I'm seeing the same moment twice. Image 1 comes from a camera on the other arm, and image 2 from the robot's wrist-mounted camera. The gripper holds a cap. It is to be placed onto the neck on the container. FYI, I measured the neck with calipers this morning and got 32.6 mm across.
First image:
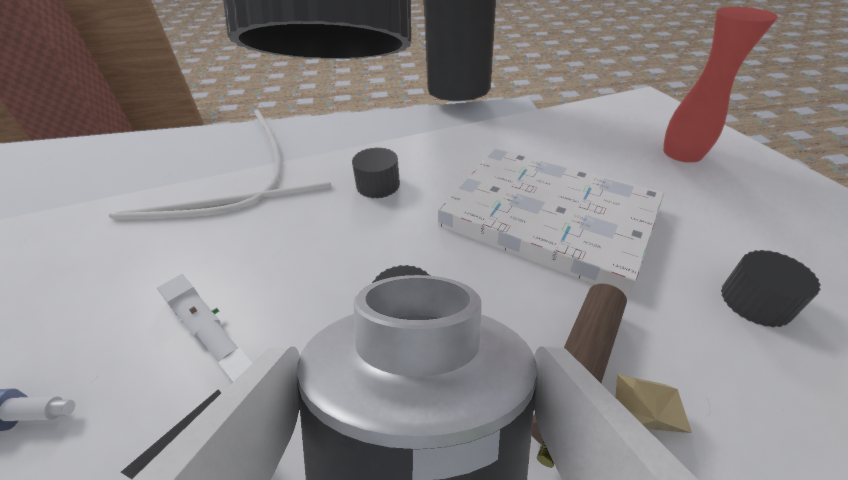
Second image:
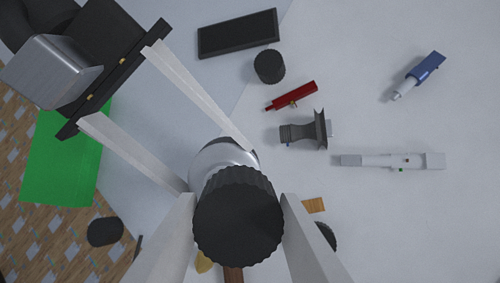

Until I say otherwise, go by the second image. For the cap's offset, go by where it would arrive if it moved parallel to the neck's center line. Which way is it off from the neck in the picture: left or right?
Right
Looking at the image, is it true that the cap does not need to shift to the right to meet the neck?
Yes
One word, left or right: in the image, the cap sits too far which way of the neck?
right
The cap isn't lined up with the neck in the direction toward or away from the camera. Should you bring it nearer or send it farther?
Farther
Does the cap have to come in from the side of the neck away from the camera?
No
